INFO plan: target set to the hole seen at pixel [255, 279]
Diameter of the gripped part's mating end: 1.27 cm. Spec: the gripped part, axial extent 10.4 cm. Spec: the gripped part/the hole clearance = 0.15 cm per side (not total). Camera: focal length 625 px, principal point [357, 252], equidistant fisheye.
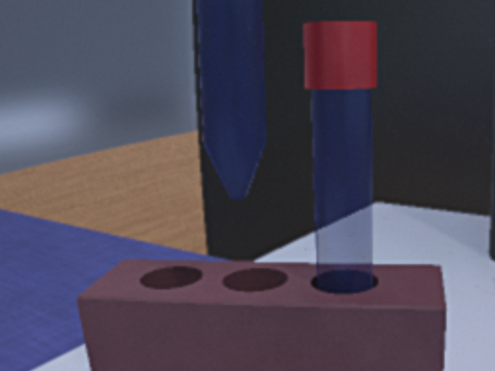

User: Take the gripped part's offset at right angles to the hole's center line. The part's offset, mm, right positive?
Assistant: -2.5 mm

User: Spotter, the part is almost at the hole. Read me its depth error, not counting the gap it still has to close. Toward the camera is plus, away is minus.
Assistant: +12.6 mm
